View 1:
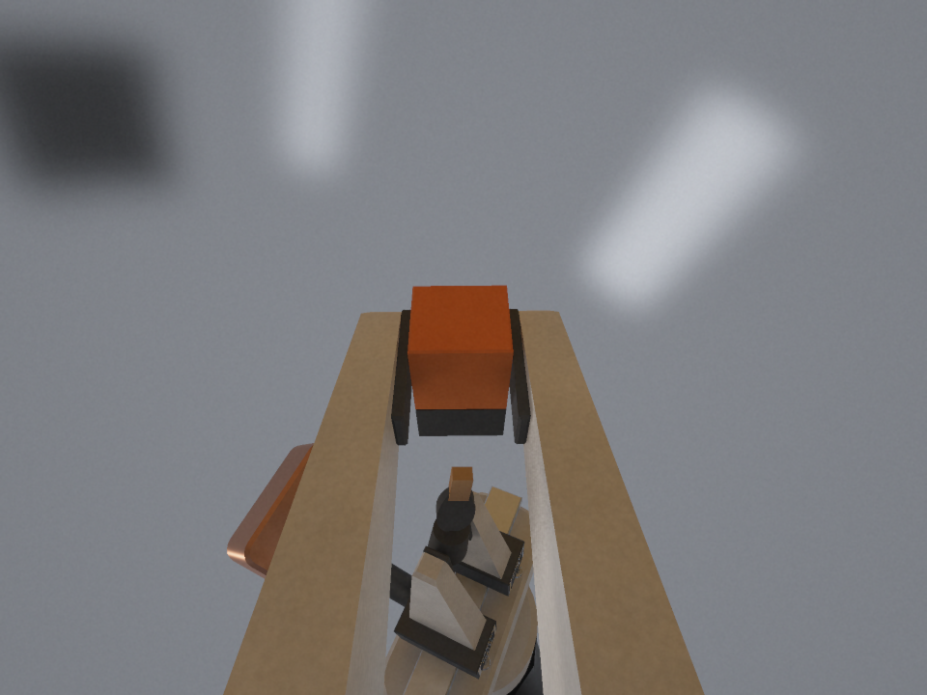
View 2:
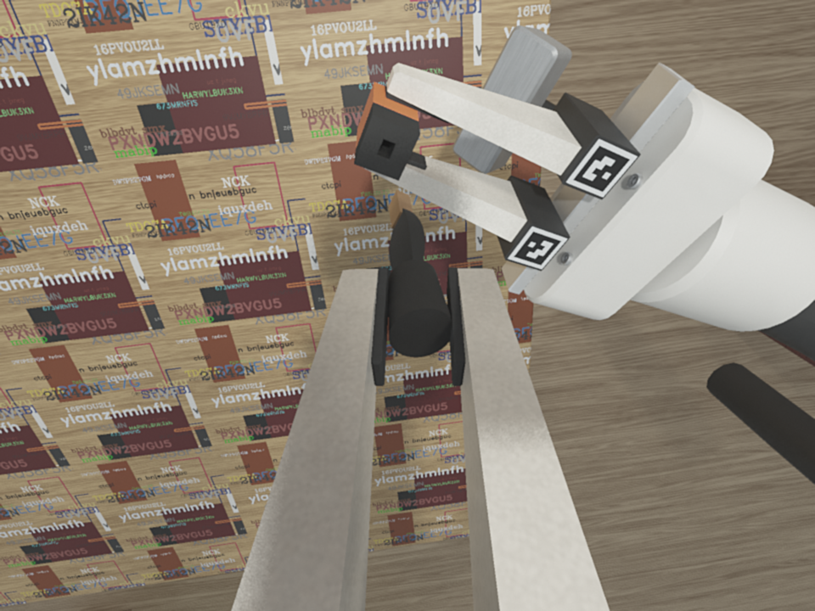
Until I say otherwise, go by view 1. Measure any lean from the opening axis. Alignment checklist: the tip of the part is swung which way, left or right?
right
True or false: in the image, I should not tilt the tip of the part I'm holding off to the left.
False
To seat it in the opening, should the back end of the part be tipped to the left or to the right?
right
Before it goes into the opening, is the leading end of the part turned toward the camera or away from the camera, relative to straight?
away
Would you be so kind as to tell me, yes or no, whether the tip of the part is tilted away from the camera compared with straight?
Yes
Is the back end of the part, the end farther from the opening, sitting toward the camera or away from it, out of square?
Toward the camera
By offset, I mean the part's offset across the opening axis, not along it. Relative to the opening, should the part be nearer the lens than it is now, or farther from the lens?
Farther
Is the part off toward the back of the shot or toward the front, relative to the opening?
Toward the front
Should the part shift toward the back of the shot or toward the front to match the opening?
Toward the back
